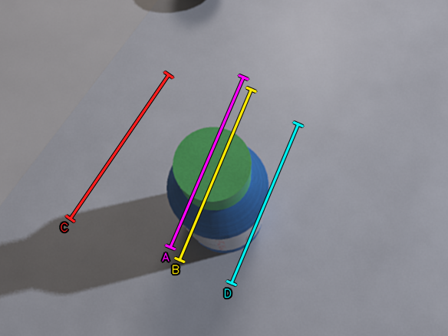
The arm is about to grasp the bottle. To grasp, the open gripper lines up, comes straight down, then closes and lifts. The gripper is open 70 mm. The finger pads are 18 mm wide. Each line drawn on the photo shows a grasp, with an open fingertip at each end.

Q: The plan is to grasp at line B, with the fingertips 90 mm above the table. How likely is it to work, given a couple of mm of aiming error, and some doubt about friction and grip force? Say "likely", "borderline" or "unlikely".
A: likely
